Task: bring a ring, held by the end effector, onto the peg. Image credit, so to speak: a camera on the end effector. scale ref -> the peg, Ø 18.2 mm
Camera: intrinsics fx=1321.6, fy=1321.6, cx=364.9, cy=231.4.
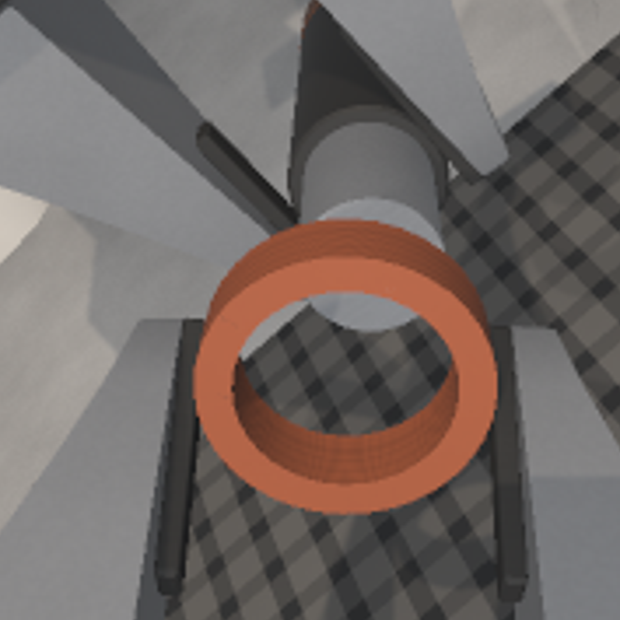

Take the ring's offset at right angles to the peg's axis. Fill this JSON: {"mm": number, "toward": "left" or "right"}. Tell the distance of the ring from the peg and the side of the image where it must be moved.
{"mm": 3, "toward": "right"}
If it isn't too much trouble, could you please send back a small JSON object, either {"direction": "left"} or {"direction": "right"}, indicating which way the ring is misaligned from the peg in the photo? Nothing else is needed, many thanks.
{"direction": "left"}
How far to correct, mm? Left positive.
-3 mm
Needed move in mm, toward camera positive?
-2 mm
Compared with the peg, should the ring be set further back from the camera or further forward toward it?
Further back
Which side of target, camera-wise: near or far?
Near.
